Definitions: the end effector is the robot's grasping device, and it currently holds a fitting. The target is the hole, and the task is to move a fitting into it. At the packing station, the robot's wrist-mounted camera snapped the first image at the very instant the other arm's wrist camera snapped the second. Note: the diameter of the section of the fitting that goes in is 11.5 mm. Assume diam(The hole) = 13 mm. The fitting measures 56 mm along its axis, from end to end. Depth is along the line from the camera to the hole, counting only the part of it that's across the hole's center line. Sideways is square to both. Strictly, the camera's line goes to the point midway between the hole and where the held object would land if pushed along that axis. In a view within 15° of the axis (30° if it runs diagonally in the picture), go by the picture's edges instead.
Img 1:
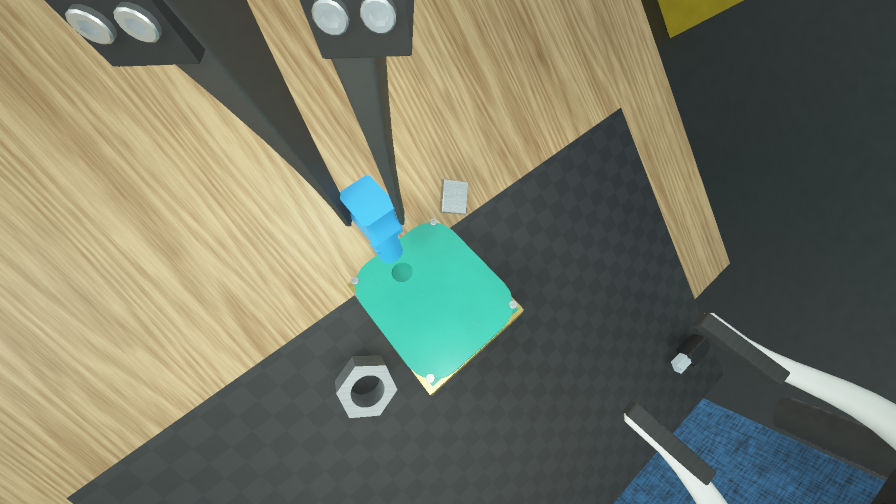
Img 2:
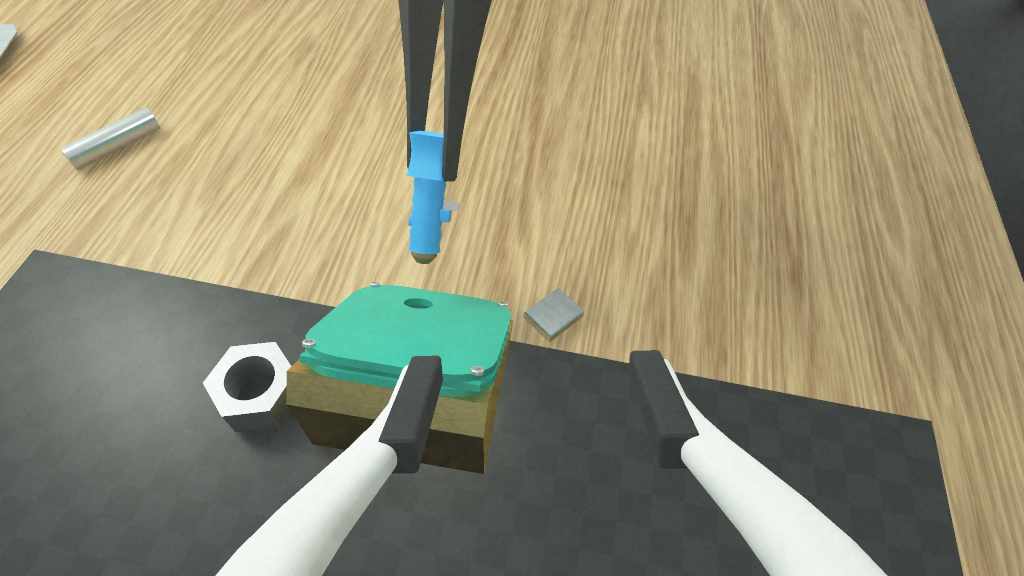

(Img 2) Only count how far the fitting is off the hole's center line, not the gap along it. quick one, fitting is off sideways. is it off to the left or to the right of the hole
to the right
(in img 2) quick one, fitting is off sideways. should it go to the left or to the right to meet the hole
to the left
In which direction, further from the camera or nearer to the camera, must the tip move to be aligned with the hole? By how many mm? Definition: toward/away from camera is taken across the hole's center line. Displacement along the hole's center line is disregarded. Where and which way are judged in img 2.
4.4 mm nearer
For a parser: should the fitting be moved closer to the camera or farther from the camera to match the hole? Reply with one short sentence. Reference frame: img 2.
It should be moved closer to the camera.
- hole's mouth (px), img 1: (402, 272)
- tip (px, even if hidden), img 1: (392, 255)
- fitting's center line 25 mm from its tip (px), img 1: (382, 234)
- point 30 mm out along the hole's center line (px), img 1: (393, 251)
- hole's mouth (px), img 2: (418, 303)
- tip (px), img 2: (423, 262)
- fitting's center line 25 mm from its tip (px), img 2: (428, 206)
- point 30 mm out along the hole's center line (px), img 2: (423, 238)
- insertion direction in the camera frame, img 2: [-0.12, 0.94, 0.31]
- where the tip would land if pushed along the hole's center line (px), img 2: (420, 300)
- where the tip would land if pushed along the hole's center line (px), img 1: (397, 267)
